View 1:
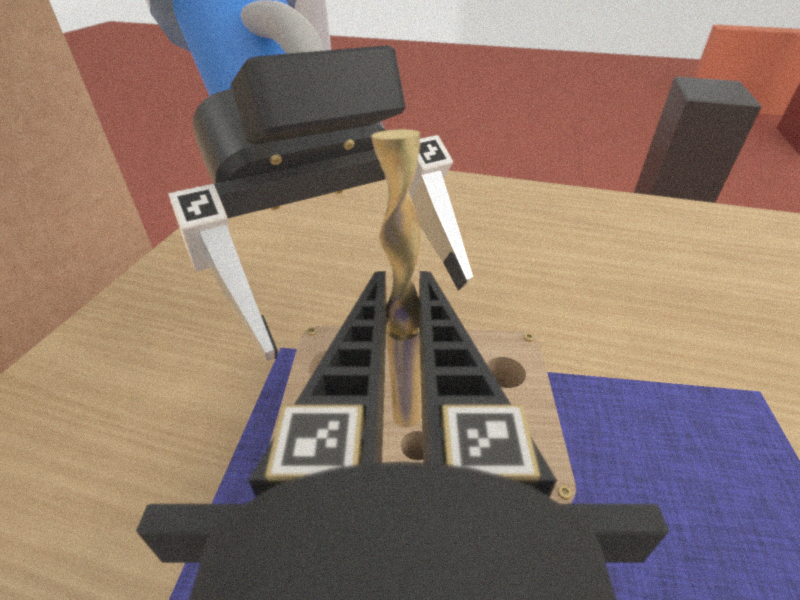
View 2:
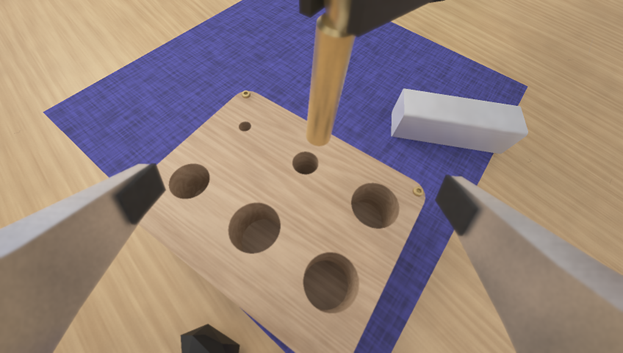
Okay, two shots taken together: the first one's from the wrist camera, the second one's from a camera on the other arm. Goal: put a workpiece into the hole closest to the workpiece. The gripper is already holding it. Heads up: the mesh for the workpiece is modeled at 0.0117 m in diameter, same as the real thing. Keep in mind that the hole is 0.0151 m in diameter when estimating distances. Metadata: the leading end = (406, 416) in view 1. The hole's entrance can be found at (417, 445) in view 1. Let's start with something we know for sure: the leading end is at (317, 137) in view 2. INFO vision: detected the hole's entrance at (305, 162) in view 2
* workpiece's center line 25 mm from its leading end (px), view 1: (405, 378)
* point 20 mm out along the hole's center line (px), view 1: (418, 418)
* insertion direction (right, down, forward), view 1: [0.00, 0.76, 0.65]
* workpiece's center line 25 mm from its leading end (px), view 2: (324, 97)
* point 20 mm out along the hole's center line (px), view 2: (306, 142)
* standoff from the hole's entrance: 24.8 mm
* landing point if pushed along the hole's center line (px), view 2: (315, 163)
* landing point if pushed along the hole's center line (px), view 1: (406, 450)

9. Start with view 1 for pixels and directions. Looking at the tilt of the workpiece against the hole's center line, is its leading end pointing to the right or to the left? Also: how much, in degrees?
right, 1.5°

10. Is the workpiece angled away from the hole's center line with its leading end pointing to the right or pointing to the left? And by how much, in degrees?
right, 1.5°

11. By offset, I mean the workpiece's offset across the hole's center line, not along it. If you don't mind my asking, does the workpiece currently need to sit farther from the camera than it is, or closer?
farther

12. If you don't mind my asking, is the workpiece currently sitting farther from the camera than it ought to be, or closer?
closer

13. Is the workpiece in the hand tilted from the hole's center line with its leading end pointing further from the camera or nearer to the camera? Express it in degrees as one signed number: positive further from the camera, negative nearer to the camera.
2.0

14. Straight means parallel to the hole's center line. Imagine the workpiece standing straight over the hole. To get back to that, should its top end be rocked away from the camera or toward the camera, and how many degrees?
Away from the camera, 2.0 degrees.

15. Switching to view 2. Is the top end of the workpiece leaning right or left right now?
Right

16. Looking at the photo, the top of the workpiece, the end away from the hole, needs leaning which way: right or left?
left

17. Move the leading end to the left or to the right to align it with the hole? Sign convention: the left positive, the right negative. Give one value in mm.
5.6

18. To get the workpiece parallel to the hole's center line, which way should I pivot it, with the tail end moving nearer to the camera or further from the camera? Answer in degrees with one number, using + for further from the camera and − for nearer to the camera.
-1.0
